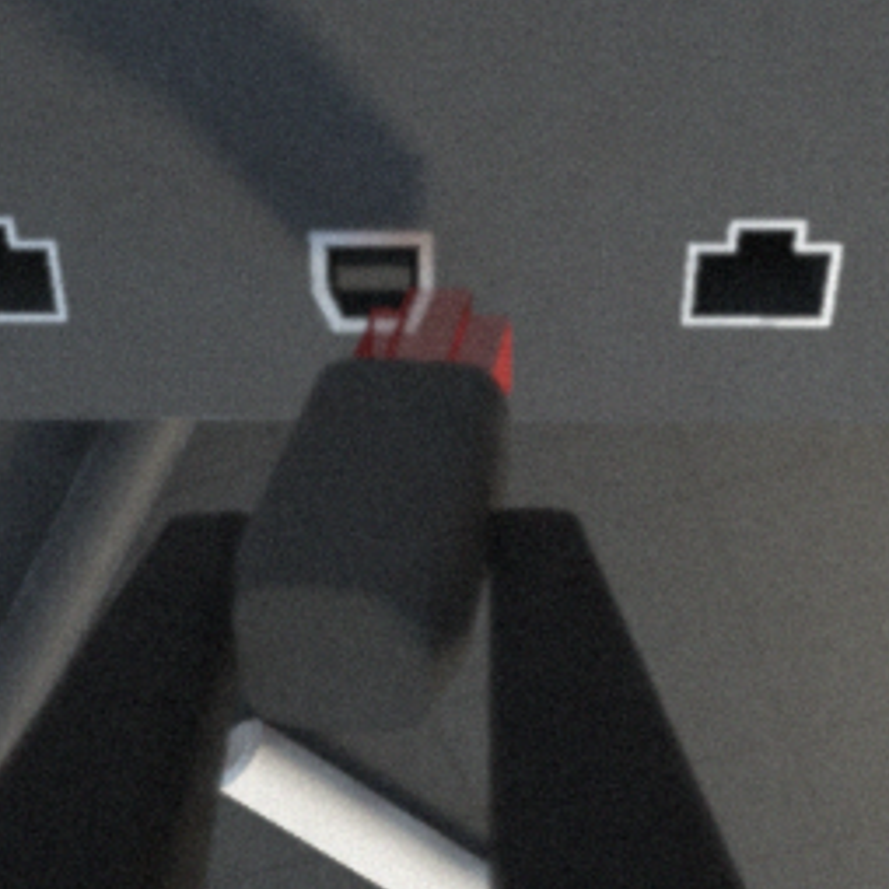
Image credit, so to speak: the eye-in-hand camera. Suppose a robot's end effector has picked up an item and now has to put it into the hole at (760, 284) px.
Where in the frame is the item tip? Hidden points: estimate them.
(442, 346)
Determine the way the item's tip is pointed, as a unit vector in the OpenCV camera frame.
[0.15, -0.54, 0.83]
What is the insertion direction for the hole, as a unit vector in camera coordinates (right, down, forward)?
[0.01, -0.62, 0.79]
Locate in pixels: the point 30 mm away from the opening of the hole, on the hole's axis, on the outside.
(814, 489)
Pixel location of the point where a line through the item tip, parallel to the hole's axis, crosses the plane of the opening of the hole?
(443, 297)
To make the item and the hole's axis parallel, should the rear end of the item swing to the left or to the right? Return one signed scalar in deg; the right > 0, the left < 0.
7.3
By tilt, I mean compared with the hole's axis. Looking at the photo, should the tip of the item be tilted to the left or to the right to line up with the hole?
To the left.
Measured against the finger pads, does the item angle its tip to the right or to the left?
right
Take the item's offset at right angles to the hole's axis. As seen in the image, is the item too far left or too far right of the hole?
Too far left
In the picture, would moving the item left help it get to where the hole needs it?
No
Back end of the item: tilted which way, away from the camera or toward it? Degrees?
Toward the camera, 6.4°
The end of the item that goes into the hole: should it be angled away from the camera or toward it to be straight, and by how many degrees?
Toward the camera, 6.4°
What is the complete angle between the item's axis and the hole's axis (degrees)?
9.7
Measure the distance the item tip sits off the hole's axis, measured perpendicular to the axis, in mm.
27.9
